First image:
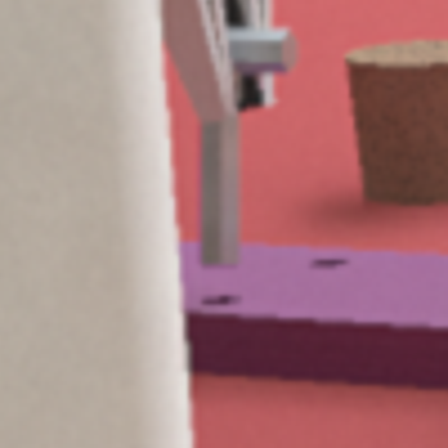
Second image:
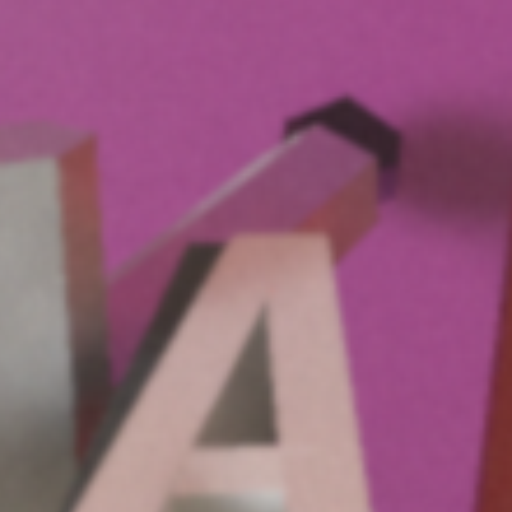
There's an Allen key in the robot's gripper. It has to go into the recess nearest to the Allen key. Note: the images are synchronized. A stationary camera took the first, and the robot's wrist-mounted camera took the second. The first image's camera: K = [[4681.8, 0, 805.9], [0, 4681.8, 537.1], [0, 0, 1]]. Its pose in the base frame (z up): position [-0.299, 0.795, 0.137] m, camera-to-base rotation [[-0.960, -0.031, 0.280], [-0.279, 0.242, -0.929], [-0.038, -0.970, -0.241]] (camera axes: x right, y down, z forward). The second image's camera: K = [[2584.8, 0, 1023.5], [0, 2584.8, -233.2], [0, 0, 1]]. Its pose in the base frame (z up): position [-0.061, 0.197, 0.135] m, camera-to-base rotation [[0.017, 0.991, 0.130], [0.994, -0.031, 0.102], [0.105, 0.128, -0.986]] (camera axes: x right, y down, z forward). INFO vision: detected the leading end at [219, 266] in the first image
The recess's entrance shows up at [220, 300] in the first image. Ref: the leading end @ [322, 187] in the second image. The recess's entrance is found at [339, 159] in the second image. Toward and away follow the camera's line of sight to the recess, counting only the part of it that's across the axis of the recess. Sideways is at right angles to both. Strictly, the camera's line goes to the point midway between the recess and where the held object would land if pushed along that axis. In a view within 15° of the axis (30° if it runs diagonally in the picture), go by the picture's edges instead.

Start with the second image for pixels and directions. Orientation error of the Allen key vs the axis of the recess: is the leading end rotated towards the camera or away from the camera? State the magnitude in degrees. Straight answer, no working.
5° towards
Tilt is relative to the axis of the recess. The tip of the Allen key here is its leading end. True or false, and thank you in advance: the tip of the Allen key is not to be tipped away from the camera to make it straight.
False
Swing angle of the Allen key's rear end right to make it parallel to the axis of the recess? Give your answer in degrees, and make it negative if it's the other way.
9
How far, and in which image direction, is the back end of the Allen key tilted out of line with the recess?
9° to the left
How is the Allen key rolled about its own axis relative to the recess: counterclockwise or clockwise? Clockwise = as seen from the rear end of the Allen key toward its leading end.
counterclockwise
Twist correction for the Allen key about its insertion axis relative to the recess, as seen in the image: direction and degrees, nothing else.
clockwise 9°
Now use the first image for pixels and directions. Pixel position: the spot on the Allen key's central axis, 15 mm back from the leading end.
[219, 162]
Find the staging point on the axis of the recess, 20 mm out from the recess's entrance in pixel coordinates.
[211, 164]
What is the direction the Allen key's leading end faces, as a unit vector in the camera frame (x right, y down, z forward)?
[-0.01, 1.00, 0.07]
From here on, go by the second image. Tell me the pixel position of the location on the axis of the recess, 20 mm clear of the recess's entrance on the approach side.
[264, 293]
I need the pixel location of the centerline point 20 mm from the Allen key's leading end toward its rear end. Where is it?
[149, 335]
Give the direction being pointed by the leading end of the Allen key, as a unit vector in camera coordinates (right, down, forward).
[0.07, -0.13, 0.99]
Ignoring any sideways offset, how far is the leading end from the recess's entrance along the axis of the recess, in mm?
5.1 mm
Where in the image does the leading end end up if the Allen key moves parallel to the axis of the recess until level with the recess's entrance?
[339, 158]
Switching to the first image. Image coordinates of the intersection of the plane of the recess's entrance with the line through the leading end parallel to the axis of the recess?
[221, 300]
